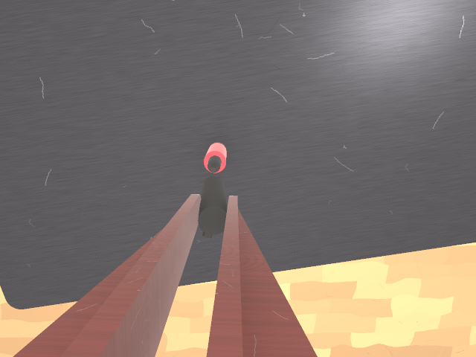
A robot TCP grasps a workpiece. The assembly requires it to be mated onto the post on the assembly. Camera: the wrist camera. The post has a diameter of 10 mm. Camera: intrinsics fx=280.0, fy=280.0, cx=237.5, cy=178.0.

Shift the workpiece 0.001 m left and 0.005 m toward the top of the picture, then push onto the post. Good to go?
No. Swing the workpiece's tail end 3° left, pivoting on its leading end. Then make that move, and push it straight on.
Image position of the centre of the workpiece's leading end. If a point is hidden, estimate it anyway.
[213, 186]
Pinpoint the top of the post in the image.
[213, 169]
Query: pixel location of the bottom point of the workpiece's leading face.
[213, 196]
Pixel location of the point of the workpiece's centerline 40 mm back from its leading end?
[213, 213]
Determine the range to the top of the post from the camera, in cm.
18.3 cm
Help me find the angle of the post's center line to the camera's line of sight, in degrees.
12°
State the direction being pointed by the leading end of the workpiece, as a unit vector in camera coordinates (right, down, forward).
[-0.09, -0.26, 0.96]
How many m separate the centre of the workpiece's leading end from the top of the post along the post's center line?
Can't tell exactly from nearly end-on: about 0.013 to 0.032 m. A side view would settle it.
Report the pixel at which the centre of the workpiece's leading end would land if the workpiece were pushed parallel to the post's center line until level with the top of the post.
[214, 176]
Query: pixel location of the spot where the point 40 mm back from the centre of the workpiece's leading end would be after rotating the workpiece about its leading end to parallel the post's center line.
[208, 211]
